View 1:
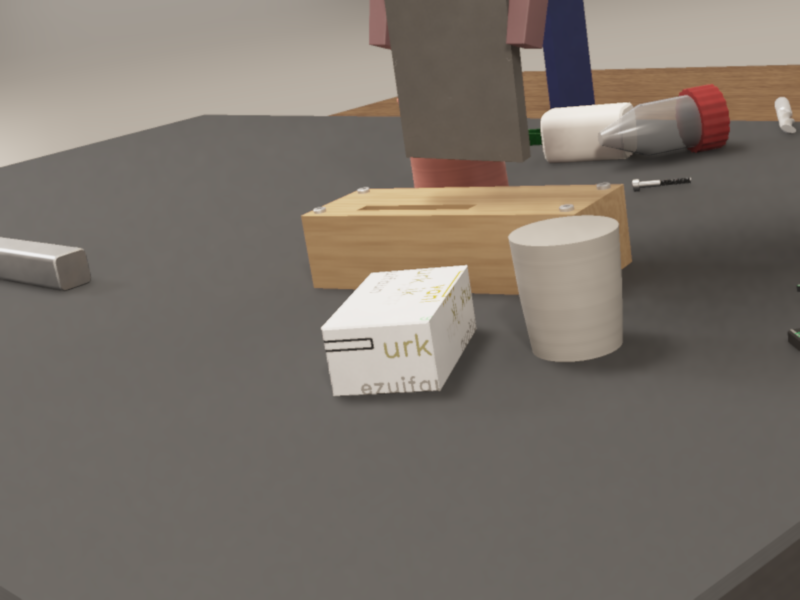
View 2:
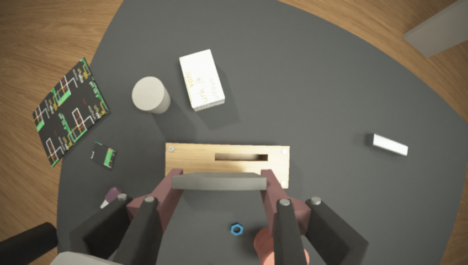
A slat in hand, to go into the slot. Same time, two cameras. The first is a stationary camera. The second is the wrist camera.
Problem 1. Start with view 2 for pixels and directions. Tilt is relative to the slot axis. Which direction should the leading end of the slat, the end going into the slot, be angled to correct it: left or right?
left
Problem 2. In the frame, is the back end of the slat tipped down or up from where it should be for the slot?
up
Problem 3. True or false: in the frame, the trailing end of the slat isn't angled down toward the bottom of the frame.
True
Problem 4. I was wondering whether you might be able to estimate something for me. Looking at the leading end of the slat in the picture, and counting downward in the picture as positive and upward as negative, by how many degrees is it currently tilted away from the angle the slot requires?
+5°
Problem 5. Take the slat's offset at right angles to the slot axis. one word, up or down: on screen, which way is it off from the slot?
down
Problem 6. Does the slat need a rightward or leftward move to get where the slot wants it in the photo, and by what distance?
Rightward, 17 mm
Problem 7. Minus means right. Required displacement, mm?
-17 mm
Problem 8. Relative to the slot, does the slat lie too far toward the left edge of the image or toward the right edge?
It lies too far toward the left edge.
